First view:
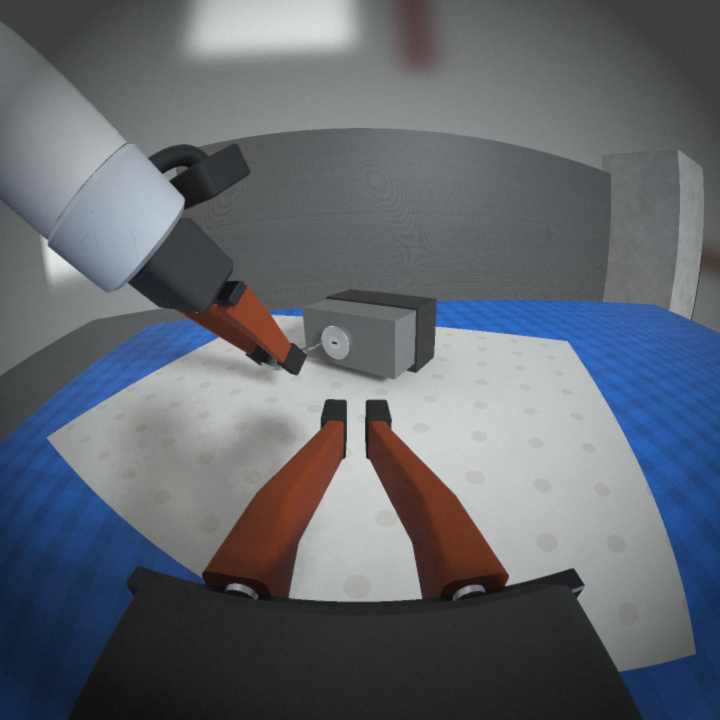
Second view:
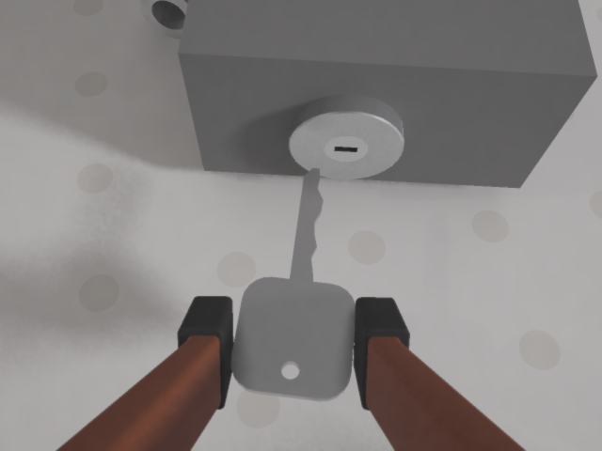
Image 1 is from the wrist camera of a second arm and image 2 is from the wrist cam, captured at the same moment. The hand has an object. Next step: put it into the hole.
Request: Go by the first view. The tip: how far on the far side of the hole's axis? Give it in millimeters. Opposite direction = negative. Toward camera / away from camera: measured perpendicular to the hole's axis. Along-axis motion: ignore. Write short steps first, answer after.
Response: The first view: tip at [321, 342], hole at [334, 343]
The second view: tip at [316, 170], hole at [345, 149]
Let g be the gap along the axis, d the offset away from the first view's camera, and s the offset downward in the first view
s ≈ -5.2 mm
In the first view it looks 10.3 mm out along the axis: 0.7 g + 0.72 d + 0.01 s = 10.3
In the second view it looks -7.8 mm across the axis (right is positive): -0.91 d + 0.41 s = -7.8
Solving: g = 8.4 mm, d = 6.2 mm
Answer: 6.2
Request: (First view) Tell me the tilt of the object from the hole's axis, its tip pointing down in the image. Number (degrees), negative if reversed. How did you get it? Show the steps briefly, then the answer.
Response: Tip at [321, 342]
50 mm back along its center line: [277, 362]
If it were straight, that would be at [280, 362]
The difference has a component of 2.0 px up in the image
At about 1.27 px/mm, that's 2.0 / 1.27 = 1.6 mm
Its tail end leans asin(1.6 / 50) = 2° that way, so its tip points down in the image
Answer: 2
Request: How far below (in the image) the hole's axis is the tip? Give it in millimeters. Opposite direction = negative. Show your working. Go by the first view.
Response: Tip at [321, 342], hole at [334, 343]
Gap along the axis ≈ 8.5 mm
Pushed straight in, it lands at [327, 339]
Its miss has a component of 5.8 px up in the image
Scale that way ≈ 1.11 px/mm
Offset = 5.8 / 1.11 = 5.2 mm
Answer: -5.2
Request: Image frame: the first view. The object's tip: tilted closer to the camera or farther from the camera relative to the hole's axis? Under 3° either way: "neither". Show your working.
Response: If it were straight, the object would be seen about 46° from end-on
It's seen about 50° from end-on
Its tail end leans 50 - 46 = 4° farther from the camera, so its tip points closer to the camera
Answer: closer
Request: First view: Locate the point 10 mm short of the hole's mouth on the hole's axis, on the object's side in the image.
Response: [327, 346]
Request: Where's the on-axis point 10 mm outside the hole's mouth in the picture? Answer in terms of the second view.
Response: [345, 179]
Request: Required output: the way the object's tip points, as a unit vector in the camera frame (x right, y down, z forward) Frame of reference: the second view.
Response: [0.12, -0.88, 0.46]
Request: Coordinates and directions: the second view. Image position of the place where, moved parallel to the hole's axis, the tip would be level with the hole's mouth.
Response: [317, 144]
